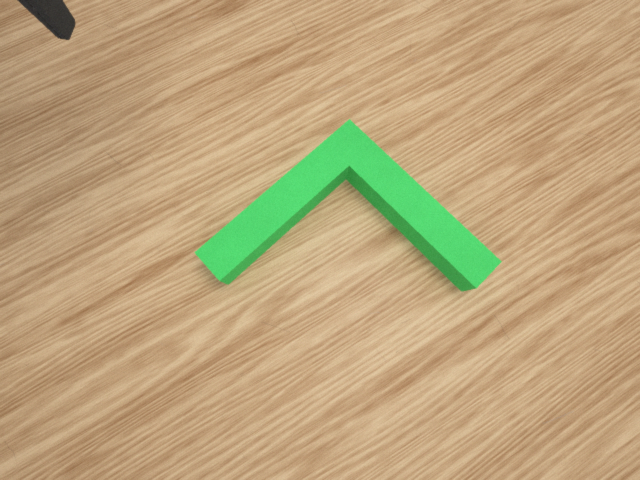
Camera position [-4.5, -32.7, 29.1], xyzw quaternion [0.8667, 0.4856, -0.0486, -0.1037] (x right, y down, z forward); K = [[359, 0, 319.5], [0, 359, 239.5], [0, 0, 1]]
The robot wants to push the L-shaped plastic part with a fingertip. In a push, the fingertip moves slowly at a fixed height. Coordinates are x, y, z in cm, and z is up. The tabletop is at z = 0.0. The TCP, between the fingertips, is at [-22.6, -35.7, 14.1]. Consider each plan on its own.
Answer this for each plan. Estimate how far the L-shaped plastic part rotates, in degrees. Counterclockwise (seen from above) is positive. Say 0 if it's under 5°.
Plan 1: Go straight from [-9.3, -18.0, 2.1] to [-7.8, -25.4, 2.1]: -20
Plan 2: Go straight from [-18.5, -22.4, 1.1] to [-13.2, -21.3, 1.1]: -18
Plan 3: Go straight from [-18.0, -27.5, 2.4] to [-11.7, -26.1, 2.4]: 0
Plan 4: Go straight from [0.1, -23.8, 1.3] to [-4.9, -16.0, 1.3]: 28
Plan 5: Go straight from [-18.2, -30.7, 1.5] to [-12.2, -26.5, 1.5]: 0
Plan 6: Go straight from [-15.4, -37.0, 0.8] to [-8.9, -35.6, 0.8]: 21
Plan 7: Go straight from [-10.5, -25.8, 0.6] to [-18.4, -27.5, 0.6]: 0
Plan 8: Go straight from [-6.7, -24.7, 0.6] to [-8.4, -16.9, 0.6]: 26
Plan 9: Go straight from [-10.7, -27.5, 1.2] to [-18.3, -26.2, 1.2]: -16
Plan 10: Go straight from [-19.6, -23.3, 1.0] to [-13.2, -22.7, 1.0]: -16
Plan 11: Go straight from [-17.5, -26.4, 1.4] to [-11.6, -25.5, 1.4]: 0
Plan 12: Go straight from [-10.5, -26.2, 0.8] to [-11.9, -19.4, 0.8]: 0
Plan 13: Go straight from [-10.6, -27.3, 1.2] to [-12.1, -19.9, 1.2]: 0
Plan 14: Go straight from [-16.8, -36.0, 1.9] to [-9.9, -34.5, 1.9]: 19
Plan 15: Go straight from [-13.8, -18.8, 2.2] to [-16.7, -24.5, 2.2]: 15
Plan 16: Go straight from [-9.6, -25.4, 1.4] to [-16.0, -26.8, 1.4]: 0
